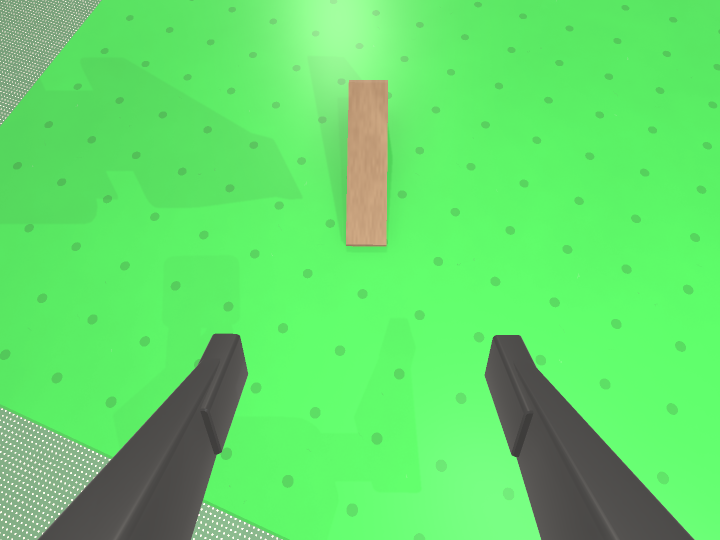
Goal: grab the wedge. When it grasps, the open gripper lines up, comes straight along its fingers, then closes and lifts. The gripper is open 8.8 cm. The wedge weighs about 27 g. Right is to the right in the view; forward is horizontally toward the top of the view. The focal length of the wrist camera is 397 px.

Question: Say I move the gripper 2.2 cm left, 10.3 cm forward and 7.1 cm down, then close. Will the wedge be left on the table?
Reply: Yes

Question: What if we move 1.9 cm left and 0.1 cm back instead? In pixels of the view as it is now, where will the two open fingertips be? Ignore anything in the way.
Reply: (191, 358) and (434, 360)

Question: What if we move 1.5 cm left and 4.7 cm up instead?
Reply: (132, 333) and (483, 334)
